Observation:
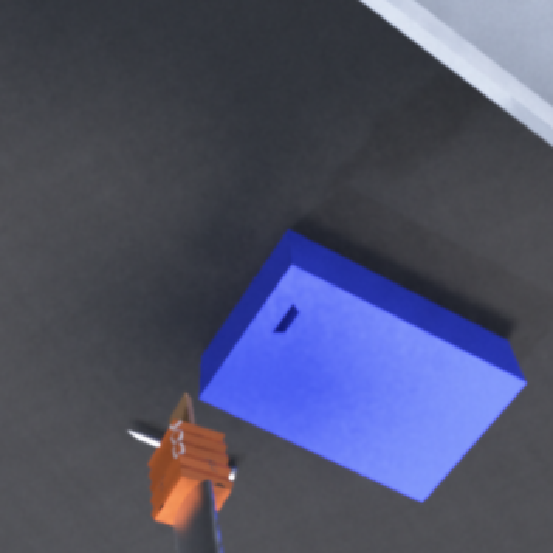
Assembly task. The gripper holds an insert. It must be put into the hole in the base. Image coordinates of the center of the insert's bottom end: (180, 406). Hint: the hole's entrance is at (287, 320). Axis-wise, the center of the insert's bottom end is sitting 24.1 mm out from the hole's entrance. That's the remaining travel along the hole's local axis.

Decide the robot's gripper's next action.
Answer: Tilt the insert's back end 8° left, pivoting on its leading end. Roll it 3° clockwise, as seen from its back end. Shift the insert 0.0213 m right and 0.0029 m closer to the camera. Then push it straight in.
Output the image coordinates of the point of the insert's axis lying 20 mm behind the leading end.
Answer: (190, 487)
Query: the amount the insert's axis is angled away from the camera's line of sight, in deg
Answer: 42
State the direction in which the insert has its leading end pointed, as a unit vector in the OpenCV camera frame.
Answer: [-0.11, -0.43, 0.90]
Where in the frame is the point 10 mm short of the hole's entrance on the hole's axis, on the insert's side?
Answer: (289, 349)
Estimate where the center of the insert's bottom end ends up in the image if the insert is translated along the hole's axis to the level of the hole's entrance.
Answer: (187, 331)
